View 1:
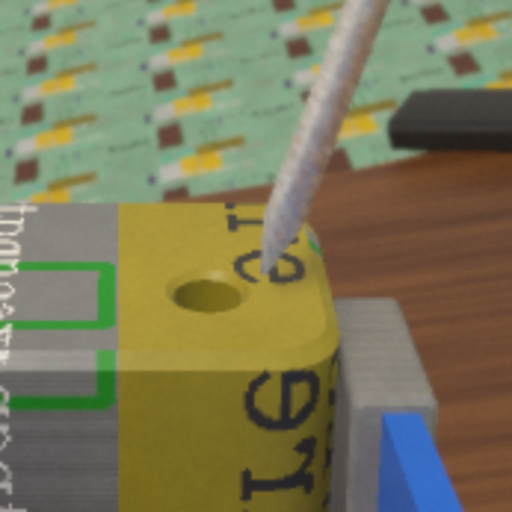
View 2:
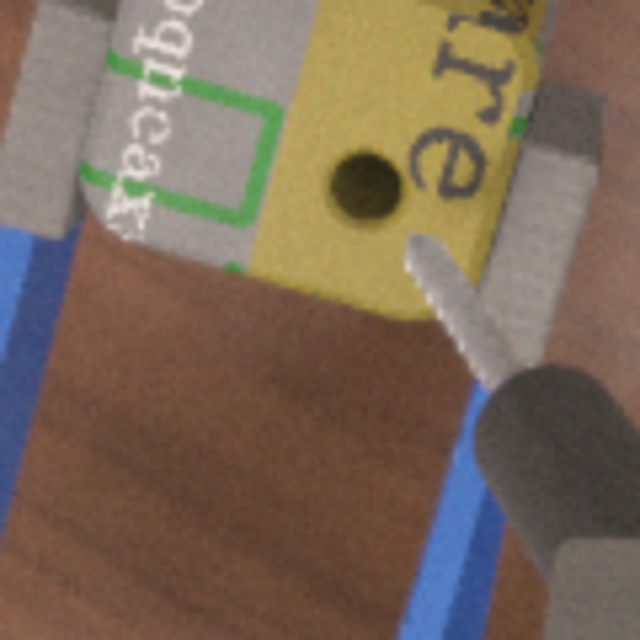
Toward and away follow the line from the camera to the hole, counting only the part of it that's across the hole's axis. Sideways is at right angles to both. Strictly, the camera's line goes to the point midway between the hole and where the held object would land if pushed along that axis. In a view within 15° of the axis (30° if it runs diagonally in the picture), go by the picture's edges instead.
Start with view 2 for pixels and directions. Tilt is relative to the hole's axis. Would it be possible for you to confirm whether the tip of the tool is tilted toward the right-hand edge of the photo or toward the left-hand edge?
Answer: It is tilted toward the left-hand edge.

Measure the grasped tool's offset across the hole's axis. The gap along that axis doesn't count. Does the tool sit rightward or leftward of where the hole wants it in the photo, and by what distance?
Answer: Rightward, 4.5 mm

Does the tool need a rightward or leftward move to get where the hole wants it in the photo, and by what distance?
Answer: Leftward, 4.5 mm

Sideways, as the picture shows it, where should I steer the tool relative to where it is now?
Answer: Further left

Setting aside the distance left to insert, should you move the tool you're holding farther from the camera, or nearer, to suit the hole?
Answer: Nearer

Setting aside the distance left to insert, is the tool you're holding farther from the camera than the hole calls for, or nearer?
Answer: Farther

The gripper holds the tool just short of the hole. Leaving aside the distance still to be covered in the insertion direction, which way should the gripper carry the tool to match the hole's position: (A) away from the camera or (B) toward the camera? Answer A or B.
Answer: B
